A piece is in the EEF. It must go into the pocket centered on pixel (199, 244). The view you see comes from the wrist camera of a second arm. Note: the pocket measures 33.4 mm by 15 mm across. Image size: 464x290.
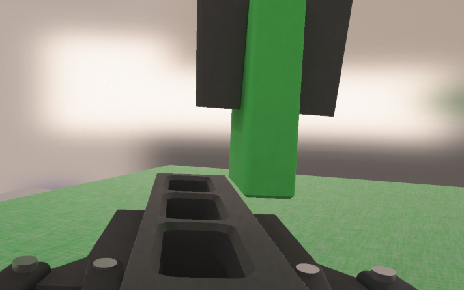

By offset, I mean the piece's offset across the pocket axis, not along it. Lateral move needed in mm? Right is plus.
-11.8 mm

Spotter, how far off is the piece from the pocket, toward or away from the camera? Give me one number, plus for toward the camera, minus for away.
-17.3 mm

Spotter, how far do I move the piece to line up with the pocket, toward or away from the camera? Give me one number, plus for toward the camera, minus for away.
+17.3 mm
